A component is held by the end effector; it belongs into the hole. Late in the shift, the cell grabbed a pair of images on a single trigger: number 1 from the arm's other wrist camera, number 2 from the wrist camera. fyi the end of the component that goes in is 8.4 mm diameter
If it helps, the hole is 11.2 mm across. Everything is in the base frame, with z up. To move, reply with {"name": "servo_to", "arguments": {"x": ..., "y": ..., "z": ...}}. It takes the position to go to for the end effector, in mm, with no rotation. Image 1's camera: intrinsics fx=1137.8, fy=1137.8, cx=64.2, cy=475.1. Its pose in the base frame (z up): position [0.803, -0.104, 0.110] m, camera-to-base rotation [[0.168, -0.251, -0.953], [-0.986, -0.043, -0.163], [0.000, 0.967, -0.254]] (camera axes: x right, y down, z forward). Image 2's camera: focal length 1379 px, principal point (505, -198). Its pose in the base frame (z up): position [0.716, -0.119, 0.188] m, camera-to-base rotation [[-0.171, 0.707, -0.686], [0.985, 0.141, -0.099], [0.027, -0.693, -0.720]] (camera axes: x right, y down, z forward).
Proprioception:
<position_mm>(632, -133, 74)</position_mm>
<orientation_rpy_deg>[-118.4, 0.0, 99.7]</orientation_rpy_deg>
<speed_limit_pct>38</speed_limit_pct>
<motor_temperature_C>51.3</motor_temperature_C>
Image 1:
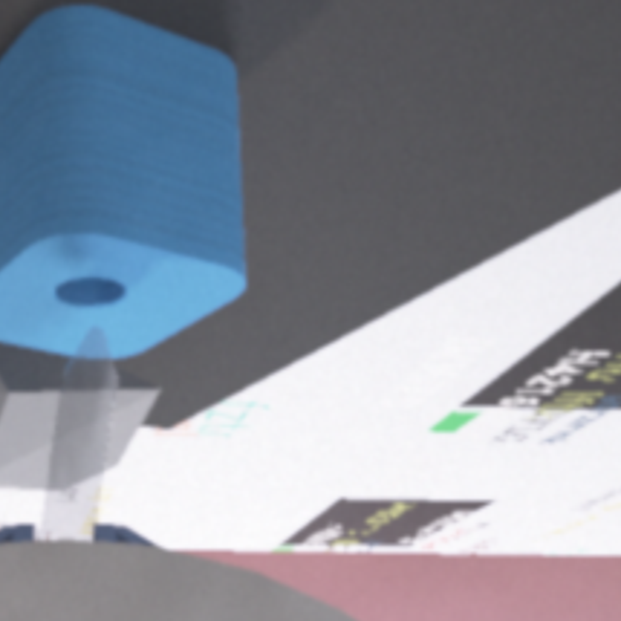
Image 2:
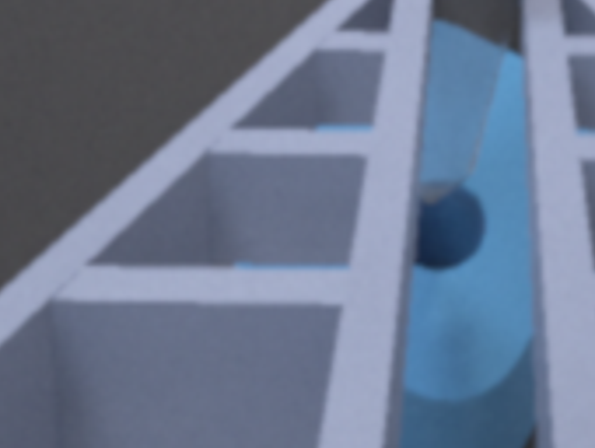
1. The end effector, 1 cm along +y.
{"name": "servo_to", "arguments": {"x": 632, "y": -123, "z": 74}}

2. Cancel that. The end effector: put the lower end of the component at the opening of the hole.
{"name": "servo_to", "arguments": {"x": 632, "y": -132, "z": 68}}
